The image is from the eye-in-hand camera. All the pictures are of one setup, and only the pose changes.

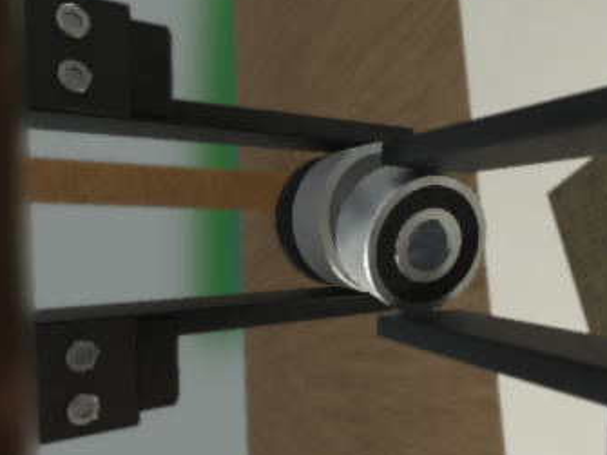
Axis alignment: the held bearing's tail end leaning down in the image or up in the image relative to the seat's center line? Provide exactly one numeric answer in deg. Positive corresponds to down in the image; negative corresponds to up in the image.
13.6
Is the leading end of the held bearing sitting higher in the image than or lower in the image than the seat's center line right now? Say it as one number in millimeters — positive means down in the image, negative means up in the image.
2

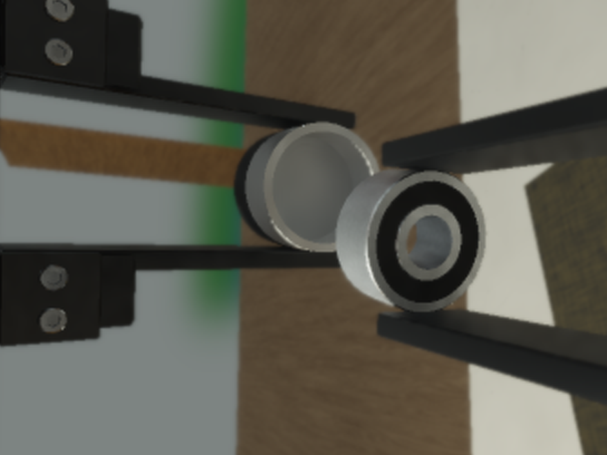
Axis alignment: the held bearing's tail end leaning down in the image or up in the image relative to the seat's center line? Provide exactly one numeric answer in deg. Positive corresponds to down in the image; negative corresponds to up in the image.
2.9
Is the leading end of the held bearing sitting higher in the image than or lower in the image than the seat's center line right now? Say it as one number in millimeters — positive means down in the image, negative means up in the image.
10
